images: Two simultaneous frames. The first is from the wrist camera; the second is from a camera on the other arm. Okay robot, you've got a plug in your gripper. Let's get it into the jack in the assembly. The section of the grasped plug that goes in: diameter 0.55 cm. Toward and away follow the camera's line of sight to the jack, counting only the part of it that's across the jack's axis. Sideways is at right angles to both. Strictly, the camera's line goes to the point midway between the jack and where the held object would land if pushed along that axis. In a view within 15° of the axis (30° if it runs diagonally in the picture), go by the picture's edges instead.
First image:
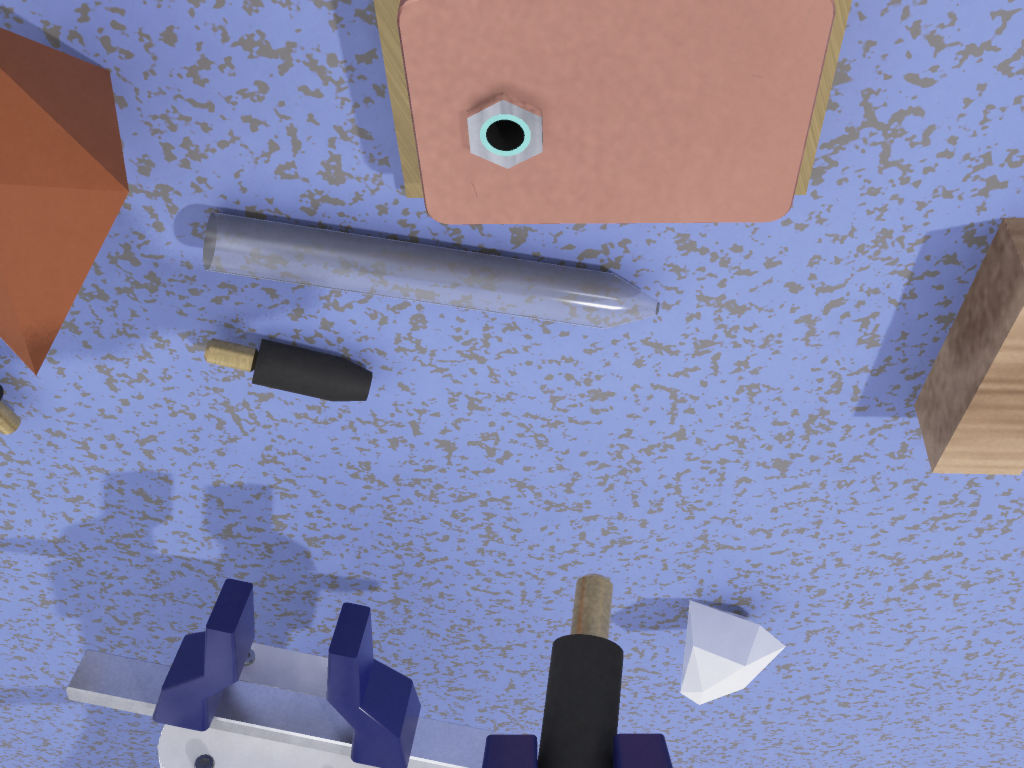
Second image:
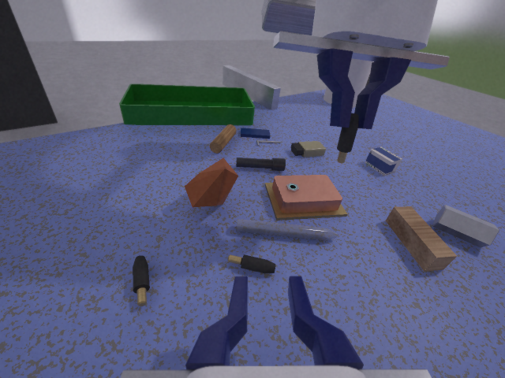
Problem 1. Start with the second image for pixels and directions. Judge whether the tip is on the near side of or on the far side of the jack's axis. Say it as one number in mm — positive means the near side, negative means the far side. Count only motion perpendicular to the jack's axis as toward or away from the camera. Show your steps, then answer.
The second image: tip at (340, 161), jack at (292, 186)
The first image: tip at (595, 579), jack at (505, 135)
Let g be the gap along the axis, d the offset away from the second image's camera, and s the offset to the right in the second image
s ≈ 31.5 mm
In the second image it looks 26.2 mm out along the axis: 0.81 g + 0.59 d - 0.05 s = 26.2
In the first image it looks 62.6 mm out along the axis: 0.61 g - 0.73 d + 0.32 s = 62.6
Solving: g = 53.9 mm, d = -26.9 mm
Answer: +26.9
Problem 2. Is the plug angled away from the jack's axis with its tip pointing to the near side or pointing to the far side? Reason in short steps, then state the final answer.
If it were straight, the plug would be seen about 62° from end-on
It's seen about 58° from end-on
Its back end leans 62 - 58 = 4° to the near side, so its tip points to the far side
Answer: Far side
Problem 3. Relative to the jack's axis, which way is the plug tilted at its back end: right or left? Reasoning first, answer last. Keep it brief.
Tip at (340, 161)
30 mm back along its center line: (350, 123)
If it were straight, that would be at (355, 123)
The difference has a component of 4.1 px left
At about 1.58 px/mm, that's 4.1 / 1.58 = 2.6 mm
Its back end leans asin(2.6 / 30) = 5° that way, so its tip points right
Answer: Left
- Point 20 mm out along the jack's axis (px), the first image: (498, 225)
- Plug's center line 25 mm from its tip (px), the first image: (577, 749)
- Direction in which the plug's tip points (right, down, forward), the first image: [0.15, -0.78, 0.61]
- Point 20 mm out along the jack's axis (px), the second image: (297, 170)
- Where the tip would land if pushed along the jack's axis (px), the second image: (321, 214)
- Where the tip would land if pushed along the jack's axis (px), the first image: (592, 310)
